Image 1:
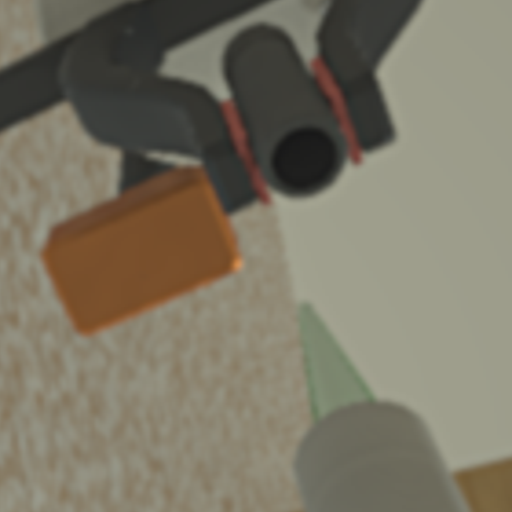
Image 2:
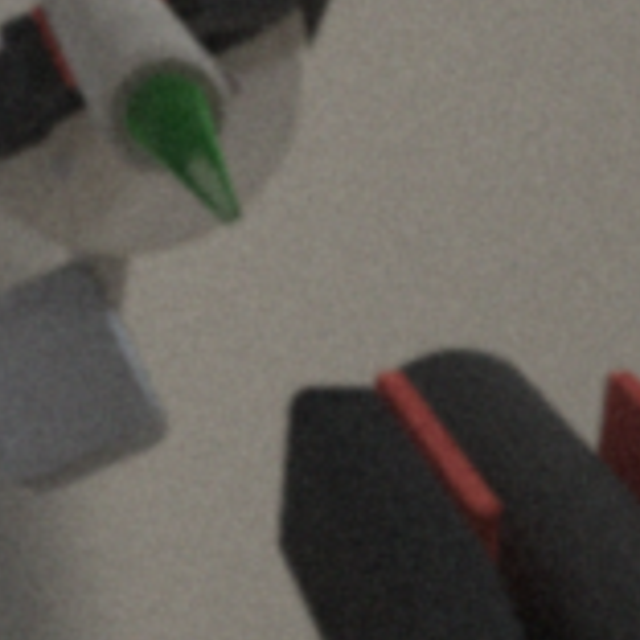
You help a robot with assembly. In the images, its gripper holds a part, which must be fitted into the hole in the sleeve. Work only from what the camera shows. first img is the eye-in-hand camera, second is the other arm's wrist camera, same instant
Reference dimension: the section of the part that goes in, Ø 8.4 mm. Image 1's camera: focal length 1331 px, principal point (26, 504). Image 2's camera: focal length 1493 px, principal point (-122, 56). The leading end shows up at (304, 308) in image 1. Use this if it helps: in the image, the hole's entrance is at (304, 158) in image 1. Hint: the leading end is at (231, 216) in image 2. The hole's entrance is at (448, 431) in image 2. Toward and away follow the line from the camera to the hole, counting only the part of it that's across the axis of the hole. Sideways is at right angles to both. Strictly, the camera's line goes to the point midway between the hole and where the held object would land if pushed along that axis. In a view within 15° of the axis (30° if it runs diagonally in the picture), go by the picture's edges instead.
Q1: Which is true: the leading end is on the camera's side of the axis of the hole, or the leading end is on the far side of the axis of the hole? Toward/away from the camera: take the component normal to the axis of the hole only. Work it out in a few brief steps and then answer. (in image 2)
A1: Image 2: leading end at (231, 216), hole at (448, 431)
Image 1: leading end at (304, 308), hole at (304, 158)
Let g be the gap along the axis, d the offset away from image 2's camera, and s the offset to the right in image 2
s ≈ -4.0 mm
In image 2 it looks 22.9 mm out along the axis: 0.57 g - 0.82 d - 0.03 s = 22.9
In image 1 it looks -7.0 mm across the axis (right is positive): 0.63 d + 0.78 s = -7.0
Solving: g = 31.1 mm, d = -6.2 mm
=> camera's side
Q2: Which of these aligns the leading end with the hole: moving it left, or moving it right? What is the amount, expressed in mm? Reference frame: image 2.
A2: 4.0 mm right
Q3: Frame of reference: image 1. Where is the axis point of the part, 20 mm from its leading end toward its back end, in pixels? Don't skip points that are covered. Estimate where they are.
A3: (340, 400)
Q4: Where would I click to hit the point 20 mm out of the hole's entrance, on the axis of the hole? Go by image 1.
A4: (334, 223)
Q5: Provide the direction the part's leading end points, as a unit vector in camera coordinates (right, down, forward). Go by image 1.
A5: [-0.02, -0.60, 0.80]
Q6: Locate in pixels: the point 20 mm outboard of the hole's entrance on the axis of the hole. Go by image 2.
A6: (351, 301)
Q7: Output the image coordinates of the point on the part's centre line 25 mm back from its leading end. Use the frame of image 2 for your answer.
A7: (174, 127)
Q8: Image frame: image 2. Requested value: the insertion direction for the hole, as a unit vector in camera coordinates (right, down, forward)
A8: [0.00, 0.25, -0.97]
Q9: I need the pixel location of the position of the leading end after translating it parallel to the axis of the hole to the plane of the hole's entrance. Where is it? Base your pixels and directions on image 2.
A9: (343, 391)
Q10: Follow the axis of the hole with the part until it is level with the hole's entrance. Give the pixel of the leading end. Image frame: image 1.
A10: (262, 197)
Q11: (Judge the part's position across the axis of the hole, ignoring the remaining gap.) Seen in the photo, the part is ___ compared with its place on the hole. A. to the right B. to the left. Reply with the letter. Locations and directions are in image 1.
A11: B
